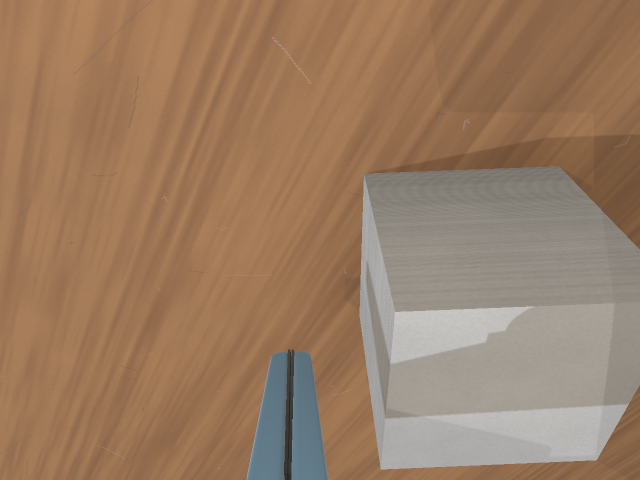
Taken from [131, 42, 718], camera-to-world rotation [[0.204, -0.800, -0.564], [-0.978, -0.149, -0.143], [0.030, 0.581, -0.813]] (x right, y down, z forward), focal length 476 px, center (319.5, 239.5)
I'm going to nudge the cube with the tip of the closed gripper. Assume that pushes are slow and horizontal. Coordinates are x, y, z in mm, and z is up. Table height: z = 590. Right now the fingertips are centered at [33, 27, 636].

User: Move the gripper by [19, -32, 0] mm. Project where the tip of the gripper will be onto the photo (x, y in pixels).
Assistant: [432, 326]

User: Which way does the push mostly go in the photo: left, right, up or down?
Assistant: right

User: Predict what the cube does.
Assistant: It slides, and turns clockwise by about 10° (seen from above).
